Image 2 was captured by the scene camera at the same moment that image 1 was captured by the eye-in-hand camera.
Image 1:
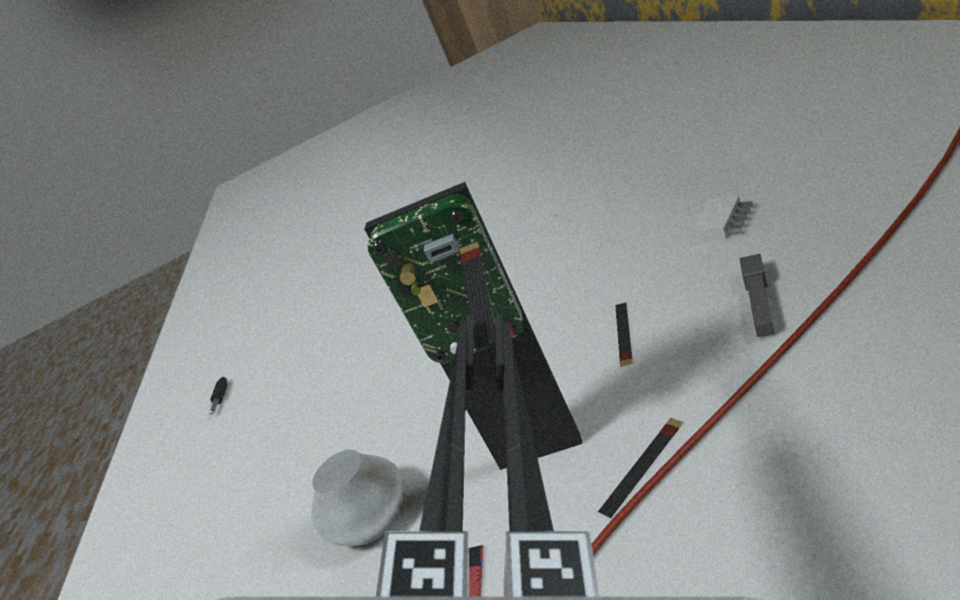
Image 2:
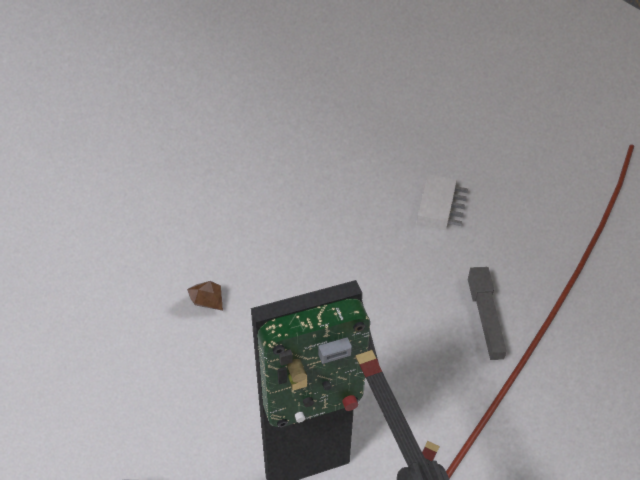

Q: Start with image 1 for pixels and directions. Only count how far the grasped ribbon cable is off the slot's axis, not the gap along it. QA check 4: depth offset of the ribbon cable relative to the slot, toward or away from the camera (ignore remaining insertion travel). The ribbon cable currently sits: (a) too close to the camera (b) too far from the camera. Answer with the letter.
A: a
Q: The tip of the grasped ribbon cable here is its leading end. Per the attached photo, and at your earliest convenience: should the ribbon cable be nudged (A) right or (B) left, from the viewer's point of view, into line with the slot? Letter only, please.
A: B
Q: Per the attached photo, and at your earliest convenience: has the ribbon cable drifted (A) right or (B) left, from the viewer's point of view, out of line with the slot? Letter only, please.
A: A
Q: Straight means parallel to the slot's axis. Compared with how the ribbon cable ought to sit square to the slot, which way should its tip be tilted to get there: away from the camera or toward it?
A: Away from the camera
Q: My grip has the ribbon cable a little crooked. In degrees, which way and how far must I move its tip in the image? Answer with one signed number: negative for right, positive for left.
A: -5°
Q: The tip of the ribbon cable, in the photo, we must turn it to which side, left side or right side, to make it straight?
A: right
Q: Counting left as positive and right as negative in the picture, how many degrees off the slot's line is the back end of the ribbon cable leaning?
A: -5°
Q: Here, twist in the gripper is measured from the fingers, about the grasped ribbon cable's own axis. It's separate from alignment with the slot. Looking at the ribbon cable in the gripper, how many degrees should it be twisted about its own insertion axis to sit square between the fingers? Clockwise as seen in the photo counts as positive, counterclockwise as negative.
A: 21°
